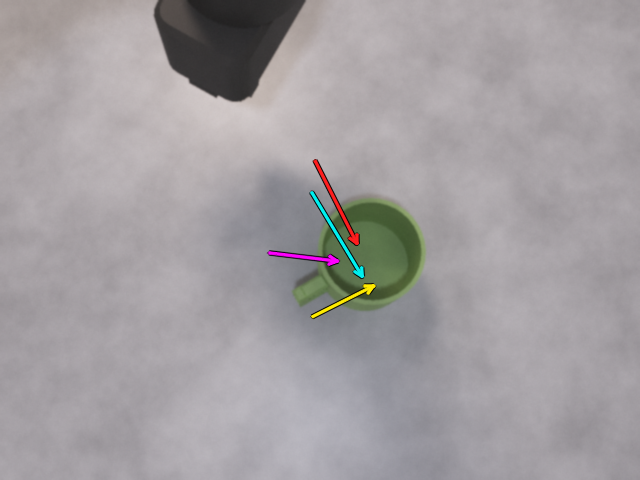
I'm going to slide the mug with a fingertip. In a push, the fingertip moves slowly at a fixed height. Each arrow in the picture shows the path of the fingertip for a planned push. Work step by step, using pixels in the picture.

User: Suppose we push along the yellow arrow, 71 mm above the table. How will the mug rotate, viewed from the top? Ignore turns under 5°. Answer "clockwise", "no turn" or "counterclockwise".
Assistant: Center of mass: (361, 262)
Path: (312, 316) to (373, 285)
Looking along the push, its line passes 24 mm right of the center of mass.
Pushing on the right turns it counterclockwise.
Answer: counterclockwise
